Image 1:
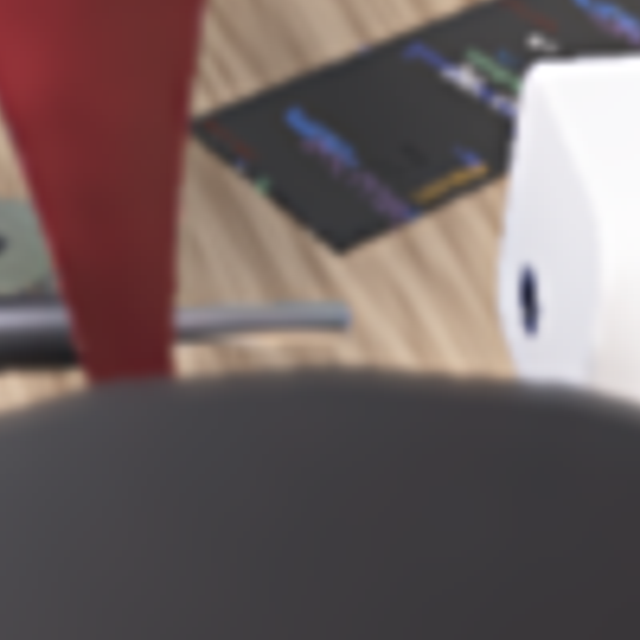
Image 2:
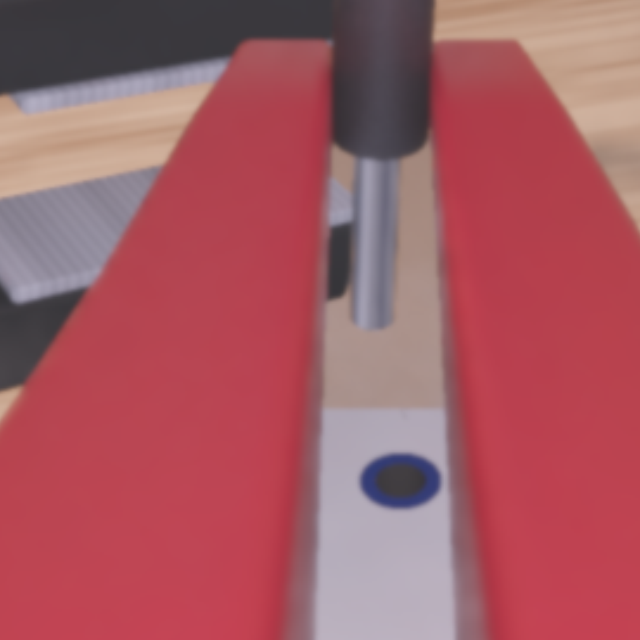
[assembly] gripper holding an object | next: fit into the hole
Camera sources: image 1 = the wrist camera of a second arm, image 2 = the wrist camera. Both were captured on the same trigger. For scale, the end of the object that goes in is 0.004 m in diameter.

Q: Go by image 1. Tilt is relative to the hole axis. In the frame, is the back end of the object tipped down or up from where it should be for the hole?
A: up

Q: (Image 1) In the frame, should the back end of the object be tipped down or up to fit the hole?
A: down

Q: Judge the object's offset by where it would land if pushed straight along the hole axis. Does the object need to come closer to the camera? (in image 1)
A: No.

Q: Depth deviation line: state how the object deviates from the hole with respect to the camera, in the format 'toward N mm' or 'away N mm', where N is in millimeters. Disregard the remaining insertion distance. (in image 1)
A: toward 2.7 mm
